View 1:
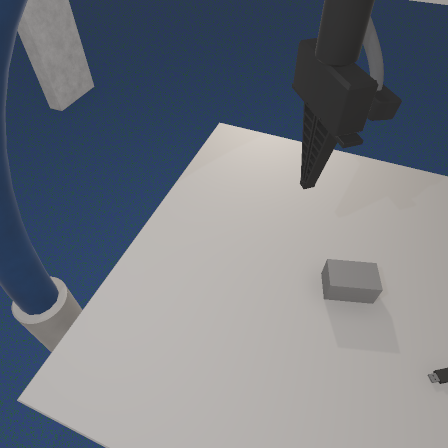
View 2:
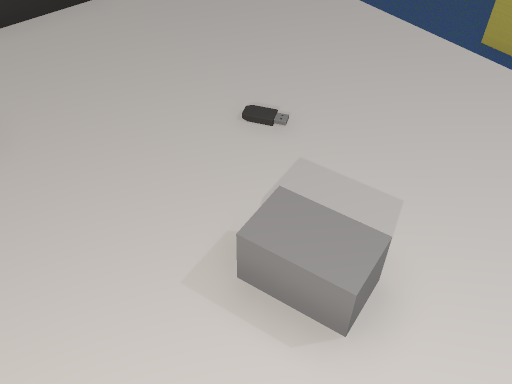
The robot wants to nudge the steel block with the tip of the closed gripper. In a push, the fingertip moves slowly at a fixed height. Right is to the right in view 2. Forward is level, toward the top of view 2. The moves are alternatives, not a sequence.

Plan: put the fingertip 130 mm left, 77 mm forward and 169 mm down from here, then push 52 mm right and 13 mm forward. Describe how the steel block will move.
It slides, and turns clockwise by about 20° (seen from above).

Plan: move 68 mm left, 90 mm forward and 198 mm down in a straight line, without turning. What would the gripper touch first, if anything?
The steel block

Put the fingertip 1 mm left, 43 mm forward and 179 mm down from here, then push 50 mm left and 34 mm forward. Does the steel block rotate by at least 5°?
No.

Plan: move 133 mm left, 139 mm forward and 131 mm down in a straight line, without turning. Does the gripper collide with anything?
No

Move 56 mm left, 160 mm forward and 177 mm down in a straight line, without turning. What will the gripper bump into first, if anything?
Nothing

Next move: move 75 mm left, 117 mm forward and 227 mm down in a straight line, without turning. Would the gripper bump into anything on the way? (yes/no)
yes

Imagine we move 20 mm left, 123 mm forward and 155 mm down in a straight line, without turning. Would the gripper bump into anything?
No.
